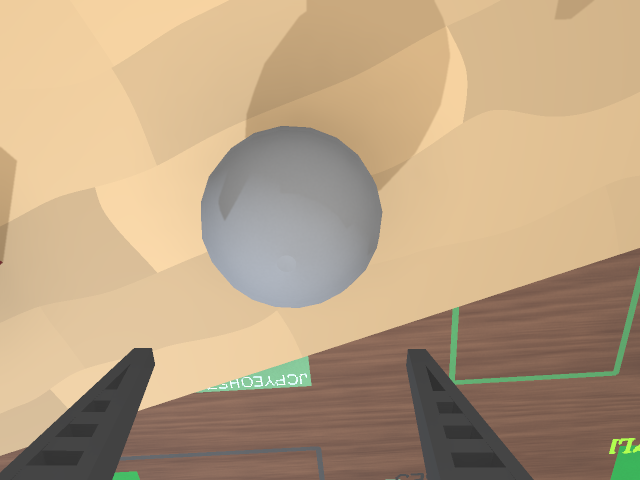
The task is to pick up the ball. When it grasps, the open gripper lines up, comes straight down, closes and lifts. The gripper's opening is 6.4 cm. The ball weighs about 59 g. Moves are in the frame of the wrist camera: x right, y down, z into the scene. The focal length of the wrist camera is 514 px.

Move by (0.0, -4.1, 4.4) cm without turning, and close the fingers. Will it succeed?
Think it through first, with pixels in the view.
Open fingertips: (197, 204) and (386, 205)
Their height above the table: 1.9 cm
Way in: clear.
The fingers overlap it by 3.9 cm from their tips.
Width at the pads: 5.6 cm
Once gripped, the pads press on it head-on.
Weight: about 59 g
Center of mass: (291, 217), 0.0 cm horizontally from the middle of where it's gripped
The pads can hold that.
Answer: Yes
